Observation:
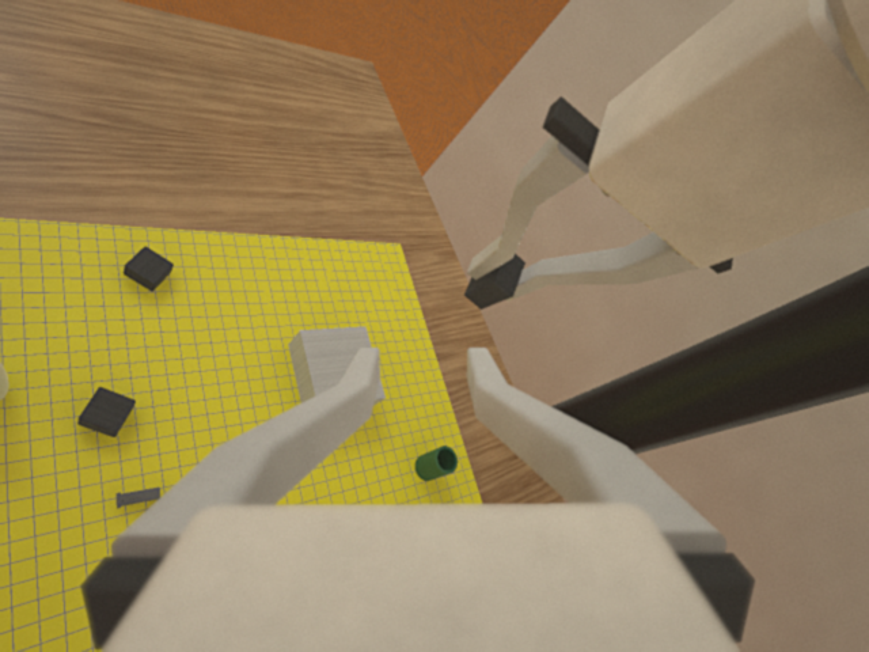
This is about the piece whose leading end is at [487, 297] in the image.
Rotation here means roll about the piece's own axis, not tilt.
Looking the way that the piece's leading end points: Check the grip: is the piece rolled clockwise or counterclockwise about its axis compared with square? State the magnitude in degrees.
counterclockwise, 6 degrees
